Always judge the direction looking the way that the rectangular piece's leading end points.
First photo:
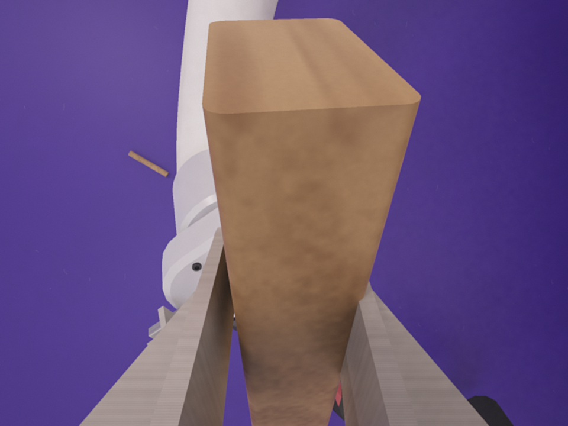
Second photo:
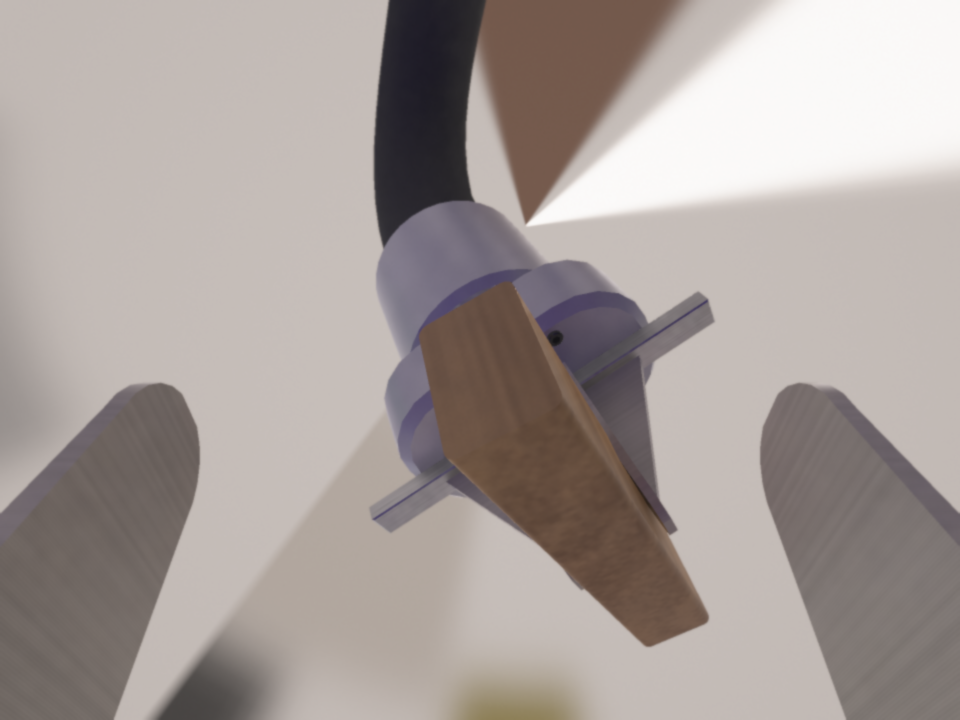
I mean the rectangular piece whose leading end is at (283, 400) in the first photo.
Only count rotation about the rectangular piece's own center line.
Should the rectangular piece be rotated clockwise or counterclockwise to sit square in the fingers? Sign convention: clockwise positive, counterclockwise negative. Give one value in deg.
8.1
